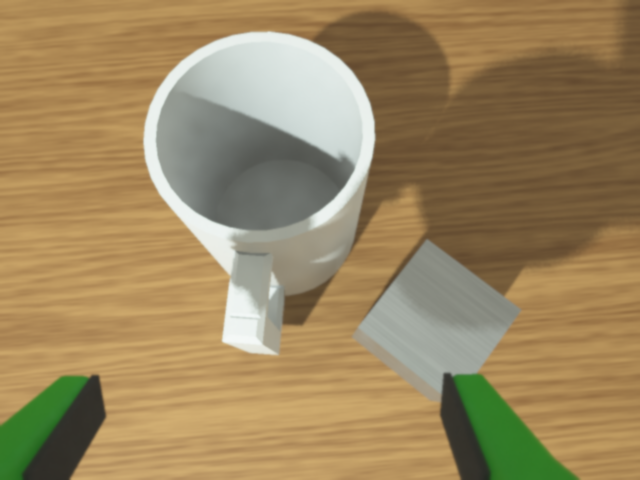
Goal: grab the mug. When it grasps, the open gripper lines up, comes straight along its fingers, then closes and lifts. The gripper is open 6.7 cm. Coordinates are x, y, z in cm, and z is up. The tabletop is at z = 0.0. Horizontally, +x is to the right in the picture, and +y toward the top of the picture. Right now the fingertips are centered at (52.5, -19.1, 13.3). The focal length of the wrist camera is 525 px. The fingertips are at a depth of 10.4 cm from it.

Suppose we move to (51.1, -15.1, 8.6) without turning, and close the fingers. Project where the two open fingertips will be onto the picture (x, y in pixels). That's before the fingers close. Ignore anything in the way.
(133, 252) and (352, 251)

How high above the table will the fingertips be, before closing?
8.6 cm

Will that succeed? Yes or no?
No
